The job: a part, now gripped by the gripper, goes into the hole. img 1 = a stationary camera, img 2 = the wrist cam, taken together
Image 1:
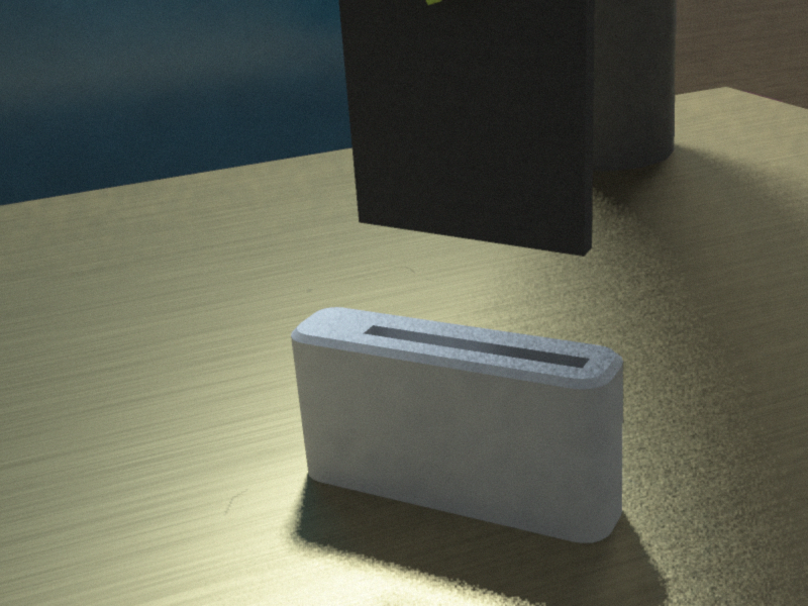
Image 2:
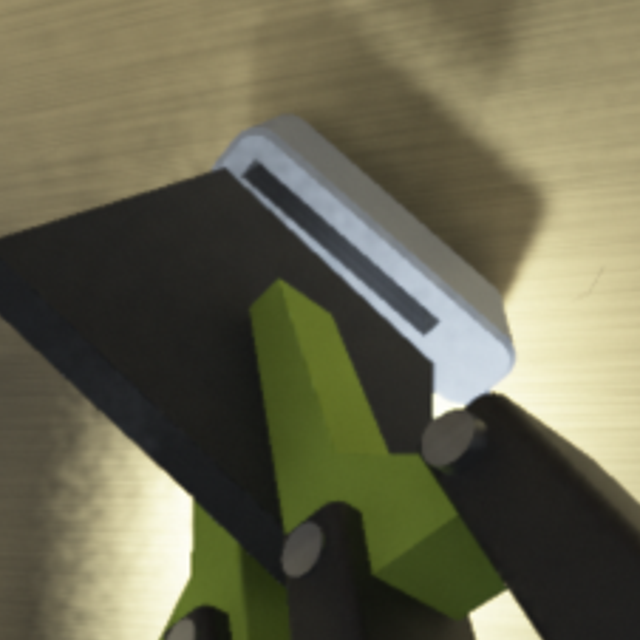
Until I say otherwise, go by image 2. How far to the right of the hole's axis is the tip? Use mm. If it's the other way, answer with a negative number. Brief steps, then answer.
Tip at (321, 272), hole at (340, 248)
Gap along the axis ≈ 29.0 mm
Pushed straight in, it lands at (337, 241)
Its miss has a component of 3.0 px to the left
Scale that way ≈ 4.28 px/mm
Offset = 3.0 / 4.28 = 0.7 mm
Answer: -0.7
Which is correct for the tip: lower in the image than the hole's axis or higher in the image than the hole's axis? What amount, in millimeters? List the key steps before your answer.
Tip at (321, 272), hole at (340, 248)
Gap along the axis ≈ 29.0 mm
Pushed straight in, it lands at (337, 241)
Its miss has a component of 6.6 px toward the top of the picture
Scale that way ≈ 4.15 px/mm
Offset = 6.6 / 4.15 = 1.6 mm
Answer: 1.6 mm higher
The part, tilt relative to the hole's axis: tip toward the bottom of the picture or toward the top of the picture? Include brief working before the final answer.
Tip at (321, 272)
50 mm back along its center line: (275, 342)
If it were straight, that would be at (273, 360)
The difference has a component of 17.7 px toward the top of the picture
At about 6.45 px/mm, that's 17.7 / 6.45 = 2.7 mm
Its rear end leans asin(2.7 / 50) = 3° that way, so its tip points toward the bottom of the picture
Answer: down
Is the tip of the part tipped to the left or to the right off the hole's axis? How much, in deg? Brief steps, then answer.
Tip at (321, 272)
50 mm back along its center line: (275, 342)
If it were straight, that would be at (273, 360)
The difference has a component of 0.8 px to the right
At about 6.9 px/mm, that's 0.8 / 6.9 = 0.1 mm
Its rear end leans asin(0.1 / 50) = 0° that way
Answer: 0 deg
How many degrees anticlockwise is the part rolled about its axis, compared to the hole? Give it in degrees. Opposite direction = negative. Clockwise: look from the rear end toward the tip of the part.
-1
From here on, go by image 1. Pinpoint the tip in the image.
(469, 235)
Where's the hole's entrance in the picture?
(471, 345)
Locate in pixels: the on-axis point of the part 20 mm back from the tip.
(466, 153)
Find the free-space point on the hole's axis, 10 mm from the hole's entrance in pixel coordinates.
(469, 308)
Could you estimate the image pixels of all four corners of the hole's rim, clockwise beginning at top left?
(362, 333), (373, 325), (590, 358), (582, 368)
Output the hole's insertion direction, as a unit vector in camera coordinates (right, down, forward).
[0.07, 0.92, 0.39]
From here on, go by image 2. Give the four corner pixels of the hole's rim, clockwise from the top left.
(255, 158), (441, 321), (424, 337), (240, 175)
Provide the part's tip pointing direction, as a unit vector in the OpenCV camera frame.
[0.31, -0.29, 0.91]
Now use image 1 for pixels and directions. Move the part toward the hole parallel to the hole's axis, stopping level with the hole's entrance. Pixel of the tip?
(475, 347)
